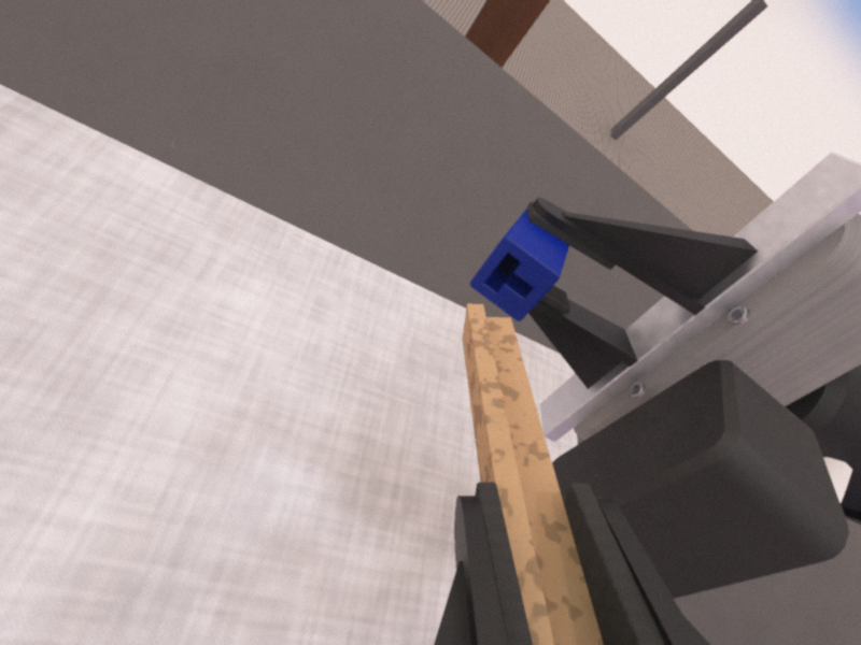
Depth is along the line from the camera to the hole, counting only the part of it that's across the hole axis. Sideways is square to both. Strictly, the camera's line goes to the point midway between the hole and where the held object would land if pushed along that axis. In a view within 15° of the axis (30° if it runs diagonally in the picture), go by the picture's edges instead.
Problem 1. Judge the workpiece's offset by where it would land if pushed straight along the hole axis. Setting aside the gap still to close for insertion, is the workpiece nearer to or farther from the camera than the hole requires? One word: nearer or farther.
farther
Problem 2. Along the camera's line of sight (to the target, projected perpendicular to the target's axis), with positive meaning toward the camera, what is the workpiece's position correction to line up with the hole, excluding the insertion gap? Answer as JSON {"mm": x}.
{"mm": 2}
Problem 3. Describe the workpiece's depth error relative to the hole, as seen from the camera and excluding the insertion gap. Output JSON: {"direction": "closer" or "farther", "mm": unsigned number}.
{"direction": "farther", "mm": 2}
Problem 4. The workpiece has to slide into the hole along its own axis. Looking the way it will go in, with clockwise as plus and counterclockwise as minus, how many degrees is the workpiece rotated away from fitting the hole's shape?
-26°
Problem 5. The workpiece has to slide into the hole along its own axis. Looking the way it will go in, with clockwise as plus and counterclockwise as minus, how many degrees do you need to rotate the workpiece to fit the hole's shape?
+26°
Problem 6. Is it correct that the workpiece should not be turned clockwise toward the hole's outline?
No
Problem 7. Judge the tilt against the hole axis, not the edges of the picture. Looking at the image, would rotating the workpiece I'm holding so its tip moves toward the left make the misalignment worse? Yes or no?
Yes
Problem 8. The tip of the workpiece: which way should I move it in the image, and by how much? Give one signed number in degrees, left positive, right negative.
-25°
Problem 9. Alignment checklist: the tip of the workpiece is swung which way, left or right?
left
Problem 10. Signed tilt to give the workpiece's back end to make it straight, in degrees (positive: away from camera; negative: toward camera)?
-2°
